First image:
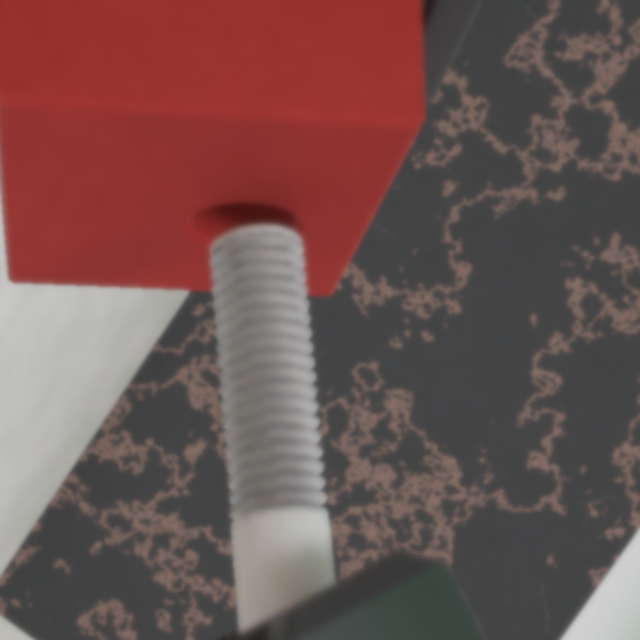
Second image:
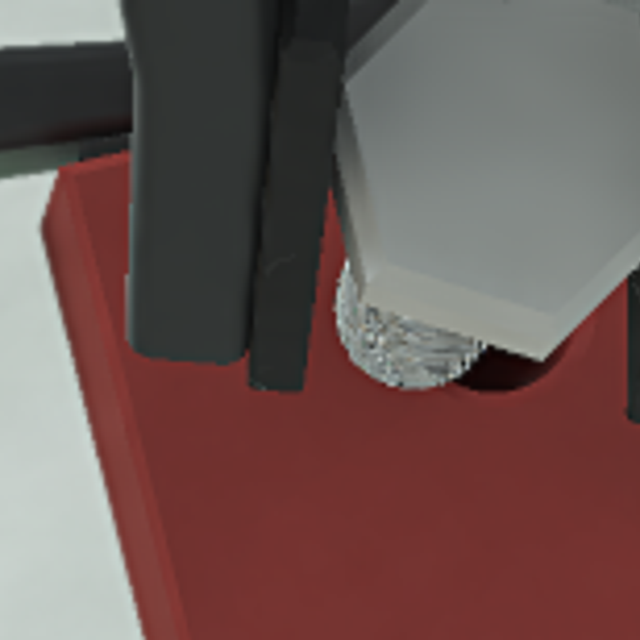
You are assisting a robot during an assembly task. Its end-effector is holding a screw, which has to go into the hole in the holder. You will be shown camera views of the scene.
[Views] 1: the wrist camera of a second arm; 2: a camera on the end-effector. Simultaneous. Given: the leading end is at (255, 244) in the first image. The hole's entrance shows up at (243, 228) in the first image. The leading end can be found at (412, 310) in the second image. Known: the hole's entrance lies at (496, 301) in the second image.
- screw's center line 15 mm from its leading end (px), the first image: (270, 413)
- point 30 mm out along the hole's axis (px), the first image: (246, 564)
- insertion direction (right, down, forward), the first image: [-0.01, -0.98, 0.20]
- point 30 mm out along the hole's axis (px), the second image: (616, 243)
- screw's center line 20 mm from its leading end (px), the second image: (447, 250)
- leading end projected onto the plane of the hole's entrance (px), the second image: (401, 316)
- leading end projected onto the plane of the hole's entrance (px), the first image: (255, 204)

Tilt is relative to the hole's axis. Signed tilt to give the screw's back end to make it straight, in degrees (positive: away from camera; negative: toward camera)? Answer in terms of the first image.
+3°

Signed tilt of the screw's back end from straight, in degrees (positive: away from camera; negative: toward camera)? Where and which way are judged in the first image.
-3°

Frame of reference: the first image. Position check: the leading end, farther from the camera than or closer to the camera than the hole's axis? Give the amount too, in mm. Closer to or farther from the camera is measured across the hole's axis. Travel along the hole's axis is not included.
4.8 mm closer

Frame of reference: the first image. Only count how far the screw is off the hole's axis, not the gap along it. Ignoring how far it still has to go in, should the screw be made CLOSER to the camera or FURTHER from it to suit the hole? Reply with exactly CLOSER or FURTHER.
FURTHER

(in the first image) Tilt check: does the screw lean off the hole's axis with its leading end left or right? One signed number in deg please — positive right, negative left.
-4

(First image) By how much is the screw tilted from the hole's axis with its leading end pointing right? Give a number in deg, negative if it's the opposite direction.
-4

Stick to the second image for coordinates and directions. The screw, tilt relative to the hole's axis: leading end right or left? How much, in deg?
4 deg right

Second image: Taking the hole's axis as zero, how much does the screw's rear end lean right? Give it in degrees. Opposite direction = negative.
-4
